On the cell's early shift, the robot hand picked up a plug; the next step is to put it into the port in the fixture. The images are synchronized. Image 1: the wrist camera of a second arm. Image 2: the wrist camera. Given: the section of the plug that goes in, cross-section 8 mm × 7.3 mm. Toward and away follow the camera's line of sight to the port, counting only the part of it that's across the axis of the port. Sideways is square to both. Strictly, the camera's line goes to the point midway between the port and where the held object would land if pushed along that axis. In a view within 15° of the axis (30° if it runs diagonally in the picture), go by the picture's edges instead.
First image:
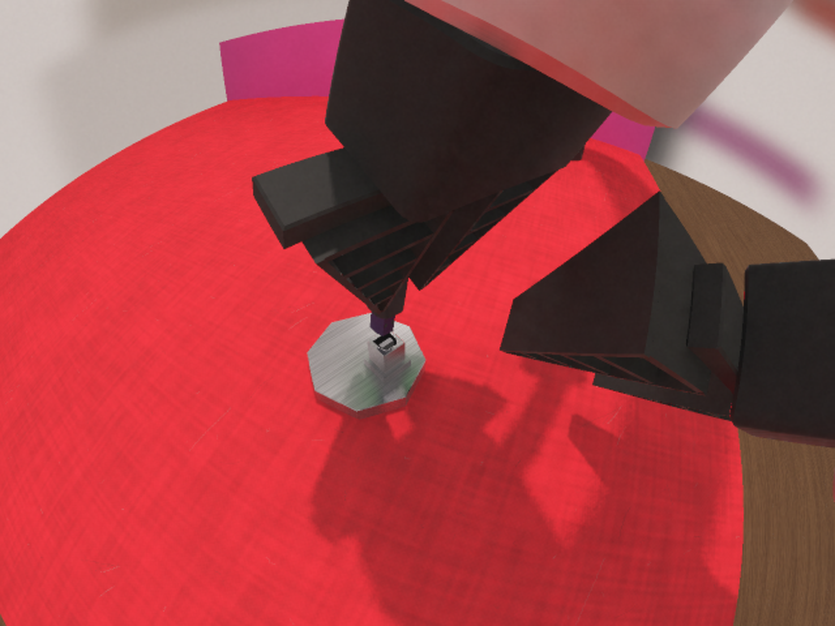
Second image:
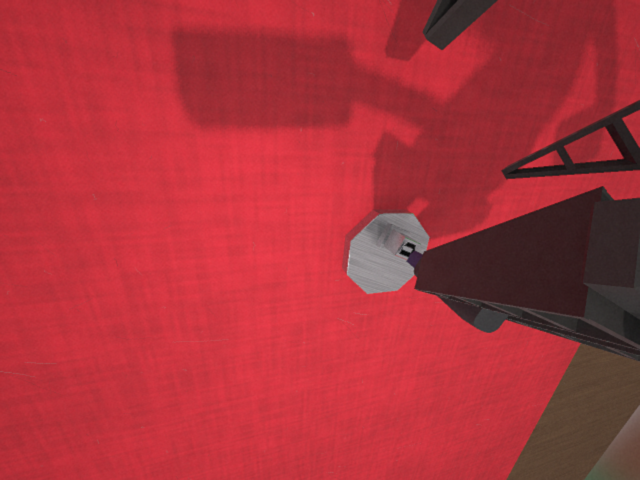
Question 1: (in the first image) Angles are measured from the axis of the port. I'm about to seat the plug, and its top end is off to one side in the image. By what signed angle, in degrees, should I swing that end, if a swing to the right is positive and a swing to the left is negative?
-7.2°

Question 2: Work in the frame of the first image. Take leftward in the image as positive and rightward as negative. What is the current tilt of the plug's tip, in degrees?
7.2°

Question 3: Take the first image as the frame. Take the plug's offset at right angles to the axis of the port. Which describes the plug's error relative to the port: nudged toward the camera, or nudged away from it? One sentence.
It's nudged away from the camera.

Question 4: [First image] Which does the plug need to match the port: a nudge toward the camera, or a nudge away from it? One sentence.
It needs a nudge toward the camera.

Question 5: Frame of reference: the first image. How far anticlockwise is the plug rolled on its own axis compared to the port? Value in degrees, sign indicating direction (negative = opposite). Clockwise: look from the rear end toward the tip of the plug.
-2.1
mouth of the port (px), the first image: (386, 341)
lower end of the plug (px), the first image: (382, 328)
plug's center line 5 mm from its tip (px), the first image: (383, 320)
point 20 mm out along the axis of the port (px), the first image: (384, 309)
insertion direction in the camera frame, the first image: [-0.04, 0.71, 0.71]
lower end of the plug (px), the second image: (415, 258)
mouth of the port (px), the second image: (408, 249)
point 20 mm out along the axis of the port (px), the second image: (432, 266)
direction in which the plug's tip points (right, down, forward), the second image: [-0.14, -0.32, 0.94]
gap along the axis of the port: 7.4 mm
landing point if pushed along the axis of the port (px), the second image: (407, 252)
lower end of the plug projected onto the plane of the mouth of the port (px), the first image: (383, 339)
